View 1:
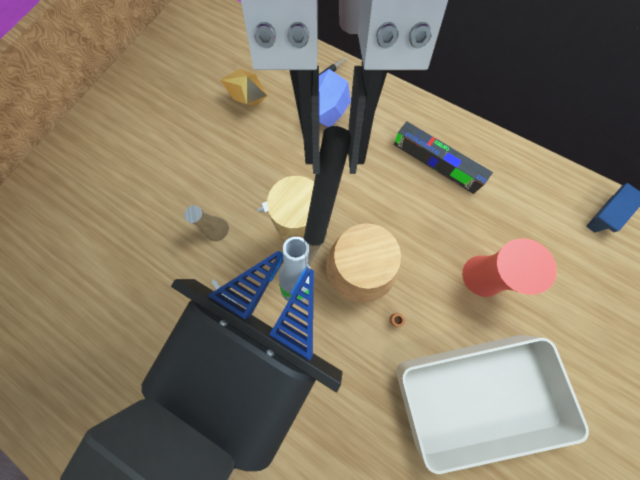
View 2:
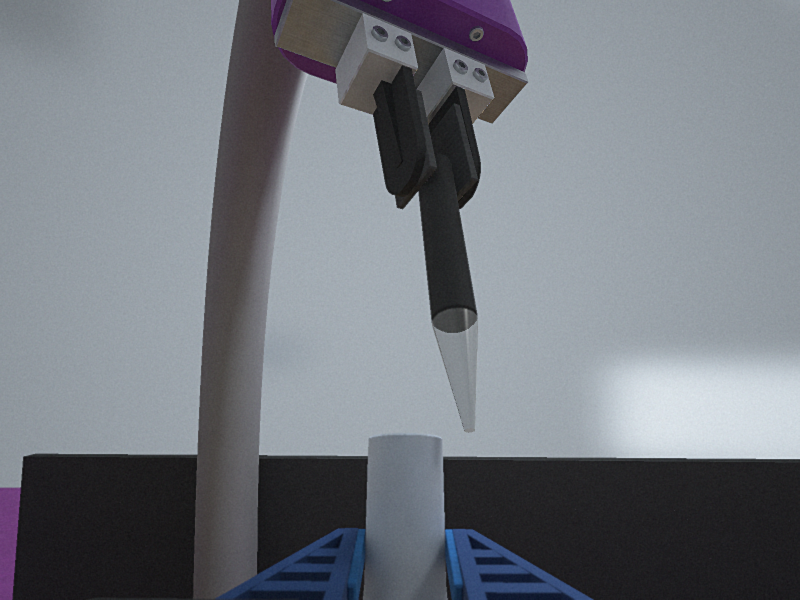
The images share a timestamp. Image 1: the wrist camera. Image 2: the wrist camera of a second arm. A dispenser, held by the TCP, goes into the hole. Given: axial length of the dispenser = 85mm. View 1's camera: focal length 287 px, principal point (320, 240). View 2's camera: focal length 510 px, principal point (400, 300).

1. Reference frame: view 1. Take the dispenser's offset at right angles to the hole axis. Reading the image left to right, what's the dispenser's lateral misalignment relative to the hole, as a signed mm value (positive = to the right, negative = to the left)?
+7.2 mm

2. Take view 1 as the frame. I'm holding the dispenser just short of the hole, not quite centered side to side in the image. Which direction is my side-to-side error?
Rightward.

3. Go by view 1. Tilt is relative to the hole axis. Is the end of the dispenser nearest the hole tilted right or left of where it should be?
left

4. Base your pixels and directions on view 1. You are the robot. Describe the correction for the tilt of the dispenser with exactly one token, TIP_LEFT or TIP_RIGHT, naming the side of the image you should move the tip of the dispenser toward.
TIP_RIGHT

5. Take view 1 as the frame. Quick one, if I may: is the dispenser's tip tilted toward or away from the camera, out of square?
Toward

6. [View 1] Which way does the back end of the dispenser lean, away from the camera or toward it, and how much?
Away from the camera, 16 degrees.

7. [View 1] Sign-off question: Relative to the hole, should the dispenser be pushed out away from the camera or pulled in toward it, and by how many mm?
Out away from the camera, 13.7 mm

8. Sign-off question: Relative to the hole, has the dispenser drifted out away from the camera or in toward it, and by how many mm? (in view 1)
In toward the camera, 13.7 mm

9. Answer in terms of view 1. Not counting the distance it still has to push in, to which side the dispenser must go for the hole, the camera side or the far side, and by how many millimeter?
To the far side, 13.7 mm.
